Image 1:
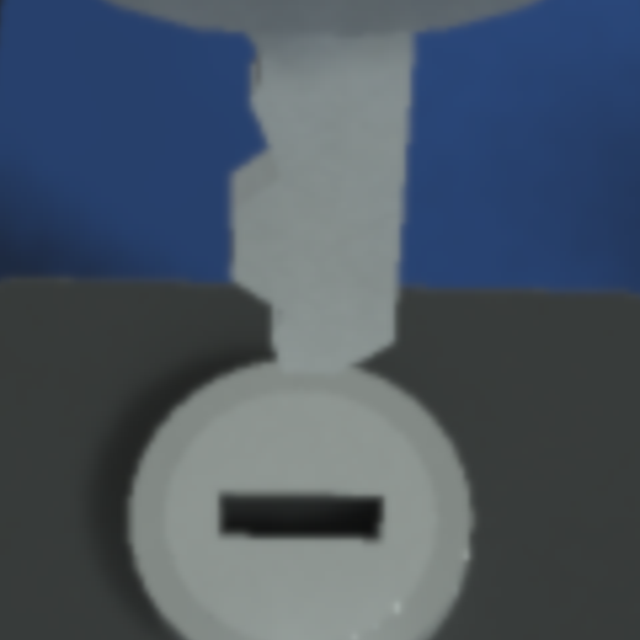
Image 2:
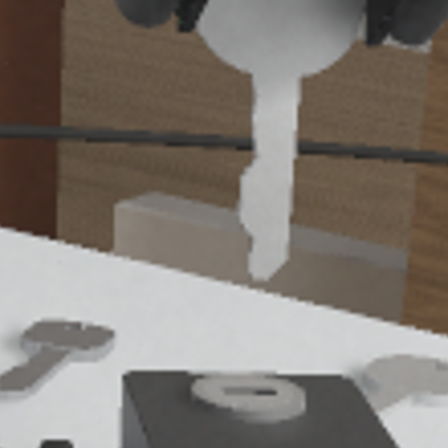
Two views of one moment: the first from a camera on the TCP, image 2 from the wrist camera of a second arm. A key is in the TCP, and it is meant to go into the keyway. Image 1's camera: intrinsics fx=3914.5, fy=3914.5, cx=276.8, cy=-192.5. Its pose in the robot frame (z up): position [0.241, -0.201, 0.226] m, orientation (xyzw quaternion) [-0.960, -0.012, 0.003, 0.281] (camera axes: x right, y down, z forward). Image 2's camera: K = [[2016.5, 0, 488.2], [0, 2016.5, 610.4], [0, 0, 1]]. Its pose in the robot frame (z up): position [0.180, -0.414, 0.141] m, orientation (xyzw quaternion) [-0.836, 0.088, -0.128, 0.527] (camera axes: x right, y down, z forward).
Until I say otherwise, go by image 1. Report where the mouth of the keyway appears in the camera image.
[300, 516]
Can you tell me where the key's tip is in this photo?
[307, 356]
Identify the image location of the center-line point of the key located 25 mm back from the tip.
[317, 68]
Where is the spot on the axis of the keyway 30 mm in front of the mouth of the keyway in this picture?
[304, 254]
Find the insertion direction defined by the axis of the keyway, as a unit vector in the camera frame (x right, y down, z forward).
[0.00, 0.54, 0.84]
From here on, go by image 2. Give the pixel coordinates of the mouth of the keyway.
[249, 391]
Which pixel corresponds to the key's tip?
[258, 278]
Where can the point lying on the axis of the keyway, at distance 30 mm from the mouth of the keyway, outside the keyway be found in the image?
[264, 198]
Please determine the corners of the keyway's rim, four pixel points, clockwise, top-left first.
[221, 388], [274, 389], [277, 394], [223, 393]
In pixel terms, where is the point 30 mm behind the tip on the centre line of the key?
[272, 73]
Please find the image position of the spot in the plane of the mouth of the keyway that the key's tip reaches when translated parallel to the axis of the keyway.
[250, 390]
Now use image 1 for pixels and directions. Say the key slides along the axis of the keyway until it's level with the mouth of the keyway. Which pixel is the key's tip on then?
[305, 502]
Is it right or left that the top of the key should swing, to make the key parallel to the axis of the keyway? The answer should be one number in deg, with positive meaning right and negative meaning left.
0
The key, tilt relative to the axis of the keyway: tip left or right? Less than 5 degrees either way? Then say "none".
none
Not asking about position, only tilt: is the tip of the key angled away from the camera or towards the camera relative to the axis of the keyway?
Towards
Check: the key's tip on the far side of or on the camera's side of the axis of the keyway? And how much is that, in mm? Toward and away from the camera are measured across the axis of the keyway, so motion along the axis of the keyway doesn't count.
Far side, 0.7 mm
